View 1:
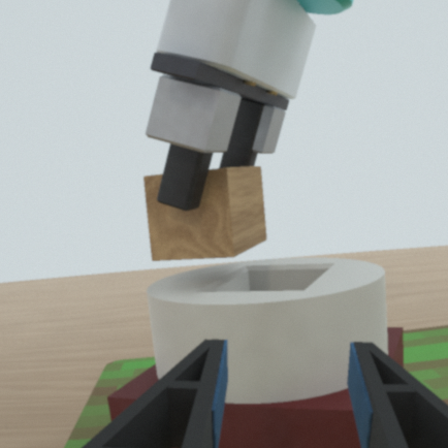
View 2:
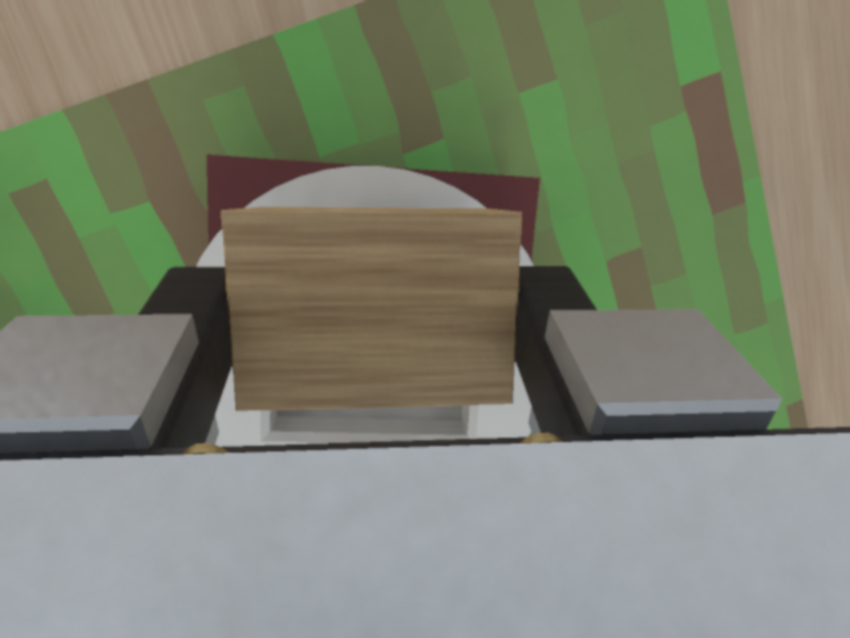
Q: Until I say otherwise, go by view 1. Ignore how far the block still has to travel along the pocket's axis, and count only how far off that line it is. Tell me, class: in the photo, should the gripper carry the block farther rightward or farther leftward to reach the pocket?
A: It should carry it farther rightward.
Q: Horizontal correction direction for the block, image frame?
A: right
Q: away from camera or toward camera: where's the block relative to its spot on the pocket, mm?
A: away from camera, 8.0 mm
